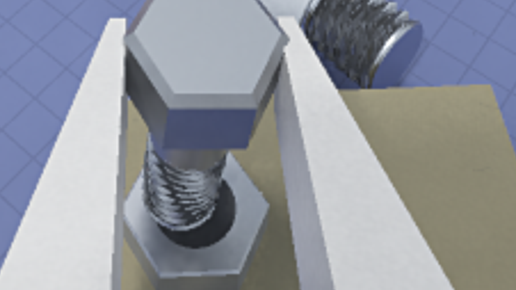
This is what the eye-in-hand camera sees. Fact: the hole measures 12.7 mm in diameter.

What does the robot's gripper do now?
Tilt the grasped part's upper end 5° to the left and 4° away from the viewer, pivoting on its tip. Shift the grasped part 2 mm to the right and 2 mm toward the viewer. Then guide it straight in.
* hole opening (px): [194, 206]
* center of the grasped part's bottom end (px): [178, 192]
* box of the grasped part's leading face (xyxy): [141, 155, 216, 231]
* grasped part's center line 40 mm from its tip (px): [205, 47]
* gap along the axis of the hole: 1 mm
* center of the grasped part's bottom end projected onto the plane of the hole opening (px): [178, 195]
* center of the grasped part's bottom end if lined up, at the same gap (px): [194, 203]
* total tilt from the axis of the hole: 6°
